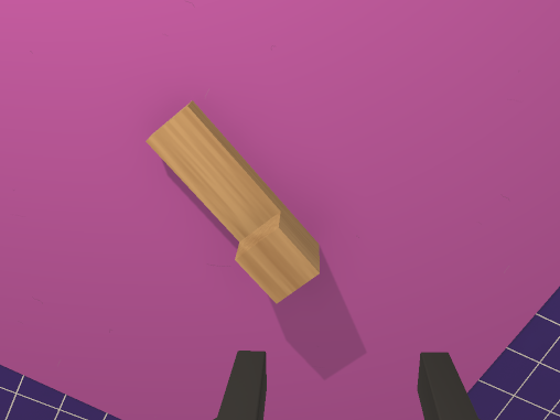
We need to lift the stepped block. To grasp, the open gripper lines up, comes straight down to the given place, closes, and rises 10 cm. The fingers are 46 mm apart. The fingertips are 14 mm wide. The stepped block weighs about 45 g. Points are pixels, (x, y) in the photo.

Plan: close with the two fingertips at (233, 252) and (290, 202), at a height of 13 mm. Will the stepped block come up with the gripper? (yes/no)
yes
